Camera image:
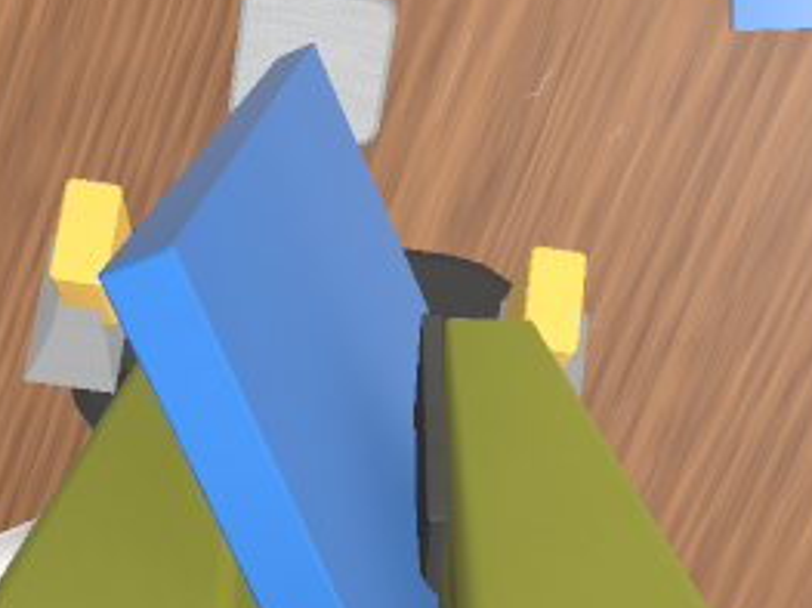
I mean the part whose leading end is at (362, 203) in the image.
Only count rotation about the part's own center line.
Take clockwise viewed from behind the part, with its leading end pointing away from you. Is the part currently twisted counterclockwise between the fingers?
yes
